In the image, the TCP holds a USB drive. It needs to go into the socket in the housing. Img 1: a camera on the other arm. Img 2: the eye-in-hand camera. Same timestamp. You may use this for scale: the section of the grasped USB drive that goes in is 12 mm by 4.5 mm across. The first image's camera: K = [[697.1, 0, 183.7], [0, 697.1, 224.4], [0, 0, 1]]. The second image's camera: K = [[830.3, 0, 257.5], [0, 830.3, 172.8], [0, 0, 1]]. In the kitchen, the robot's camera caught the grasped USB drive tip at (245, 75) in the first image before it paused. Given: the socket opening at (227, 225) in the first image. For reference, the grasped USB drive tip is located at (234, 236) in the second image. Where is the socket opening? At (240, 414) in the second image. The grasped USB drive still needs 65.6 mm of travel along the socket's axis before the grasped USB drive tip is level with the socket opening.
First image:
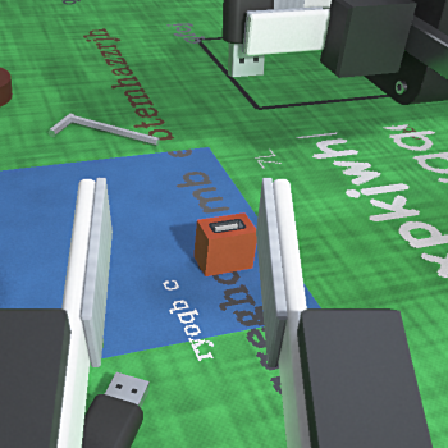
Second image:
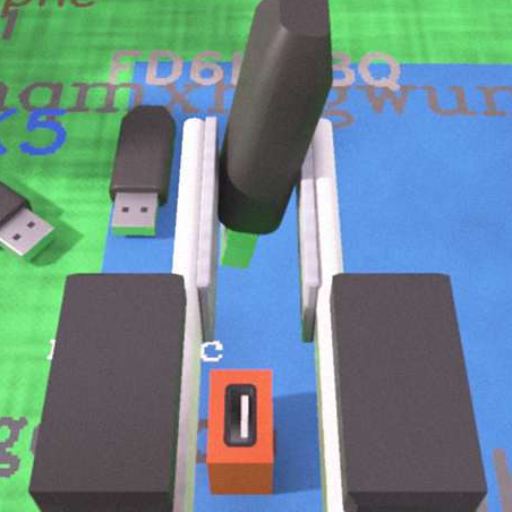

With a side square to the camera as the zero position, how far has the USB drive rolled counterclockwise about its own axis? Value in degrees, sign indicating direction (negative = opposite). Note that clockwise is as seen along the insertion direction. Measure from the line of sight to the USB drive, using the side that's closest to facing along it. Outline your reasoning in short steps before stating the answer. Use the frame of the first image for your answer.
Across its tip, its midline runs from (229, 76) to (261, 73)
Square to the camera, that would run from (228, 74) to (262, 75)
So it's rolled about 25° counterclockwise
Answer: 25
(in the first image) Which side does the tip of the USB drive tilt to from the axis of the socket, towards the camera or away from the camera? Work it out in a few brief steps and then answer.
Tip at (245, 75)
20 mm back along its center line: (248, 16)
If it were straight, that would be at (252, 19)
The difference has a component of 3.6 px away from the camera
At about 1.02 px/mm, that's 3.6 / 1.02 = 3.5 mm
Its rear end leans asin(3.5 / 20) = 10° that way, so its tip points towards the camera
Answer: towards
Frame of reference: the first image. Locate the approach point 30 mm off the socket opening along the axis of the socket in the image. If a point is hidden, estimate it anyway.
(235, 162)
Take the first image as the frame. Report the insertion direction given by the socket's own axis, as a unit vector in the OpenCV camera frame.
[-0.06, 0.81, 0.59]
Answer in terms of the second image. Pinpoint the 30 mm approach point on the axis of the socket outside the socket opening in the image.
(238, 347)
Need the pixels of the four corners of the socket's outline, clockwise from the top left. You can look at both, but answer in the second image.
(229, 388), (252, 388), (251, 442), (228, 442)
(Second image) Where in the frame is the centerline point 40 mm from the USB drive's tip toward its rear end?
(291, 48)
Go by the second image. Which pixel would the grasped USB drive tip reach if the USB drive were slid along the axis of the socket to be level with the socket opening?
(240, 414)
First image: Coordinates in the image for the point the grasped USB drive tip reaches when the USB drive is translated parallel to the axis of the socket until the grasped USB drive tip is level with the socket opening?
(227, 225)
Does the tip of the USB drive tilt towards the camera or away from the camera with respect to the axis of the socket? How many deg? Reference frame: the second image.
away, 1 degree
